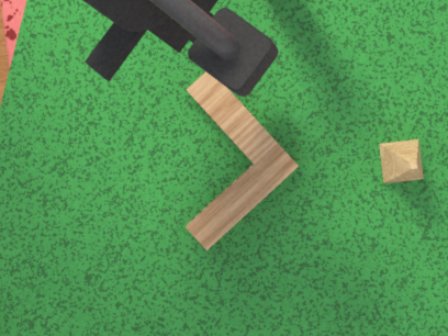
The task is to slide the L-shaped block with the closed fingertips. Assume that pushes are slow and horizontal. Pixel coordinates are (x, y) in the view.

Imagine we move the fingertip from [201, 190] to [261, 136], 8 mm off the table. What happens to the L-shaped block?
It slides along with almost no turn.
